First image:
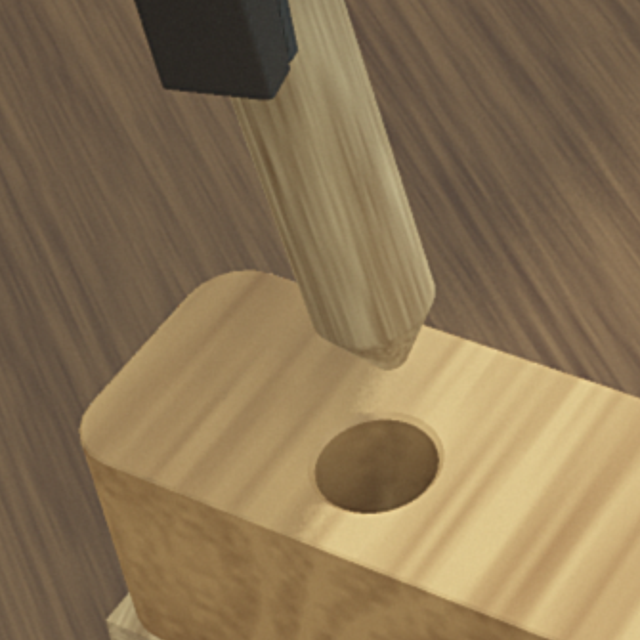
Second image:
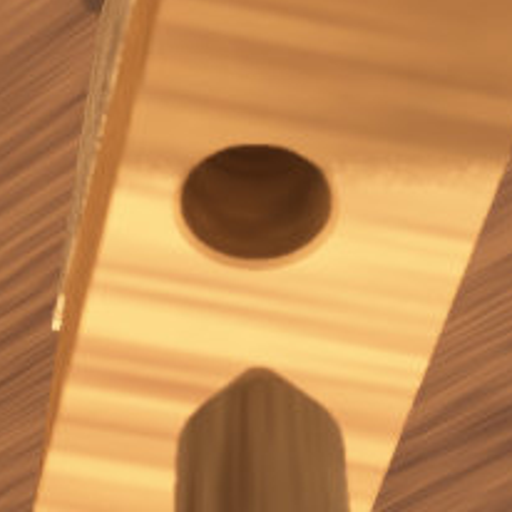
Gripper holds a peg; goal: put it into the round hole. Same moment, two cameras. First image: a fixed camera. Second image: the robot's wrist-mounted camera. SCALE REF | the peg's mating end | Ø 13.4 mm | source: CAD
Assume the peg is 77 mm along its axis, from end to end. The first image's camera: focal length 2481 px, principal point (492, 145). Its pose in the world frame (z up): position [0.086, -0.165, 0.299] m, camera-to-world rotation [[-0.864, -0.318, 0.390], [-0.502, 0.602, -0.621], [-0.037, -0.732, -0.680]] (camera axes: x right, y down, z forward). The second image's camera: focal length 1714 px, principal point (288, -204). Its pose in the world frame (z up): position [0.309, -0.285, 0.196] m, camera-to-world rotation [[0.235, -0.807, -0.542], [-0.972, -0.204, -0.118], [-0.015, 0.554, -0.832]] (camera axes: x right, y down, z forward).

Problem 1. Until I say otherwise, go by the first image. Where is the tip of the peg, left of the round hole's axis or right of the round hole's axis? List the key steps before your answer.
Leading end at (391, 358), round hole at (375, 461)
Gap along the axis ≈ 16.6 mm
Pushed straight in, it lands at (412, 464)
Its miss has a component of 35.4 px right
Scale that way ≈ 9.05 px/mm
Offset = 35.4 / 9.05 = 3.9 mm
So: Right

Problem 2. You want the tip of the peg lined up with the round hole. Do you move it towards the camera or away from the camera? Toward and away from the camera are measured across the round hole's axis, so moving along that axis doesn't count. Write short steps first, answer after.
The first image: leading end at (391, 358), round hole at (375, 461)
The second image: leading end at (259, 382), round hole at (255, 208)
Let g be the gap along the axis, d the offset away from the first image's camera, and s the offset to the right in the first image
s ≈ 3.9 mm
In the first image it looks 10.3 mm out along the axis: 0.69 g + 0.73 d - 0.01 s = 10.3
In the second image it looks 14.2 mm out along the axis: 0.67 g - 0.35 d + 0.65 s = 14.2
Solving: g = 16.6 mm, d = -1.5 mm
So: Away

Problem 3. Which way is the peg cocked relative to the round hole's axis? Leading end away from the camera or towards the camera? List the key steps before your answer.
If it were straight, the peg would be seen about 46° from end-on
It's seen about 50° from end-on
Its back end leans 50 - 46 = 4° away from the camera, so its leading end points towards the camera
So: Towards

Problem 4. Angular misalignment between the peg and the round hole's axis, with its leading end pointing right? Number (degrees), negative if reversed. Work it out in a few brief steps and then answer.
Leading end at (391, 358)
30 mm back along its center line: (316, 138)
If it were straight, that would be at (349, 145)
The difference has a component of 30.7 px left
At about 10.13 px/mm, that's 30.7 / 10.13 = 3.0 mm
Its back end leans asin(3.0 / 30) = 6° that way, so its leading end points right
So: 6
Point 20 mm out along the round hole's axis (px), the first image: (349, 334)
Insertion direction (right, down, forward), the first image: [0.11, 0.76, 0.64]
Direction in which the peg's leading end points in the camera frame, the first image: [0.22, 0.78, 0.59]
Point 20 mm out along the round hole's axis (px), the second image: (253, 379)
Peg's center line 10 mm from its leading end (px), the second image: (260, 470)
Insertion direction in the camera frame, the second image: [-0.01, -0.48, 0.88]
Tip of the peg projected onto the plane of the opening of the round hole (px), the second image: (260, 242)

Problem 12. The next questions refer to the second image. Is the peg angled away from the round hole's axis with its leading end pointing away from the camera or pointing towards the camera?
Away

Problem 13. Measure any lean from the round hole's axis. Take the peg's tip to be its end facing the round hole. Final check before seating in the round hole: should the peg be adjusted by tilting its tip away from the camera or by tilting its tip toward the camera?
It should be adjusted by tilting its tip 7° toward the camera.

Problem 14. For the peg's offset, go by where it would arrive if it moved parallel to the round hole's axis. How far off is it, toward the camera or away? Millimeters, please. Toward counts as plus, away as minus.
-4.2 mm
